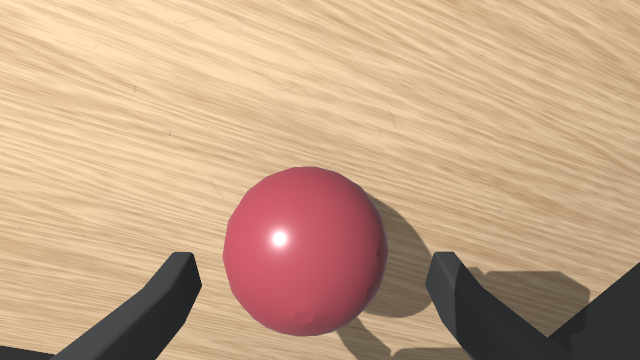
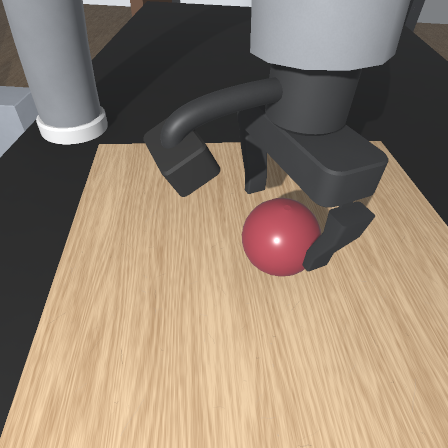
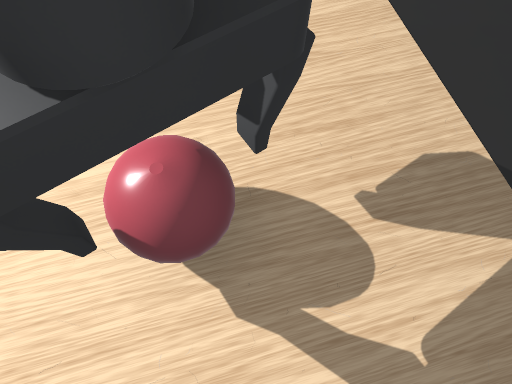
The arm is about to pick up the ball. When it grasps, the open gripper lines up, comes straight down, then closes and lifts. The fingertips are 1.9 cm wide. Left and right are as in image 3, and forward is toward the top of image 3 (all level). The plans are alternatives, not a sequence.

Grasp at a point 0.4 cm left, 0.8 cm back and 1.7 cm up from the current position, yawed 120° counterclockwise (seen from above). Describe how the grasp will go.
It slips out as the fingers close.

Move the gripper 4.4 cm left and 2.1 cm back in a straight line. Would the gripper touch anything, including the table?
Yes.

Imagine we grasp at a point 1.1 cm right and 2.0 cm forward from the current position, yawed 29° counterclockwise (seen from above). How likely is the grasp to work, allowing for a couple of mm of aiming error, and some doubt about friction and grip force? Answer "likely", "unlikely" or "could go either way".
unlikely

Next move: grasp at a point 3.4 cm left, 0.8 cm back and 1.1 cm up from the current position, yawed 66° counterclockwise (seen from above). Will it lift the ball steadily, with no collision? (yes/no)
no

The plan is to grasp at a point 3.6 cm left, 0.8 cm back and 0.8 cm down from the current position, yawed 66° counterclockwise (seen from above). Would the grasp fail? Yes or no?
Yes

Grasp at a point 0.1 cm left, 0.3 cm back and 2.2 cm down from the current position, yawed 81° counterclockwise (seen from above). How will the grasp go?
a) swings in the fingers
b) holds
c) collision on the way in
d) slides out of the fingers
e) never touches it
b

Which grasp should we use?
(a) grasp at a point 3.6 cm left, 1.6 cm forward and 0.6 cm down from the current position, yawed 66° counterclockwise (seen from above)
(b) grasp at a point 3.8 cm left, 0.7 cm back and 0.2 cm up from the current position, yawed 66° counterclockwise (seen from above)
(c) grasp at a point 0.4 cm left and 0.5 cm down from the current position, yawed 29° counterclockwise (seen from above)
(c)

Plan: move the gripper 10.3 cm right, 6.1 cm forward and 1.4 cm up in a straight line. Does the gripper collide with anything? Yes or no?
Yes

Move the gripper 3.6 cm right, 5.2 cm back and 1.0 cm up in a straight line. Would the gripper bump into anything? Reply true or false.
false
